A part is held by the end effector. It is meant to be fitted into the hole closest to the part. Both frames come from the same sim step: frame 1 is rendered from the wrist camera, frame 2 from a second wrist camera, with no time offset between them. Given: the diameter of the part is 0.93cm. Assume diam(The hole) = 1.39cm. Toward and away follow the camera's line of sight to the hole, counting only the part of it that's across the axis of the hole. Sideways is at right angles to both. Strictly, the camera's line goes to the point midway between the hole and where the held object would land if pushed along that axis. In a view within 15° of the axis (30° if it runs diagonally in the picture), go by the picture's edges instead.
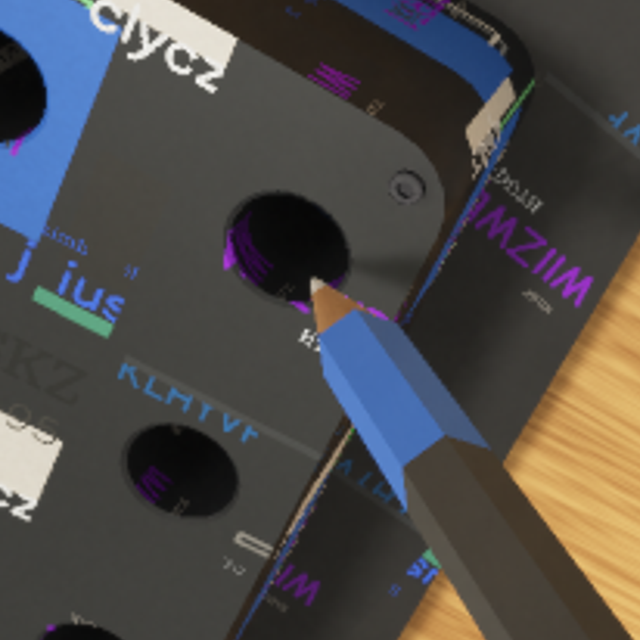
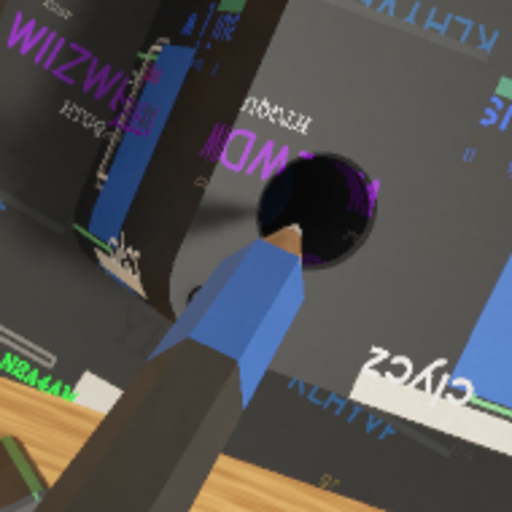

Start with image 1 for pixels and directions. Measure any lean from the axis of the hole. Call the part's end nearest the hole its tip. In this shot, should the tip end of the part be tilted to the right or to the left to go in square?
It should be tilted to the right.
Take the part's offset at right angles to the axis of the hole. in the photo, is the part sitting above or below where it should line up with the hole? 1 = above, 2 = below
2
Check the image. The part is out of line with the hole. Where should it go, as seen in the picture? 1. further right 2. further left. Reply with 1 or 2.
2
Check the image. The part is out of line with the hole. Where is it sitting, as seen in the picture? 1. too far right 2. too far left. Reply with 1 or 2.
1
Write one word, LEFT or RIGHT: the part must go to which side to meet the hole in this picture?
LEFT
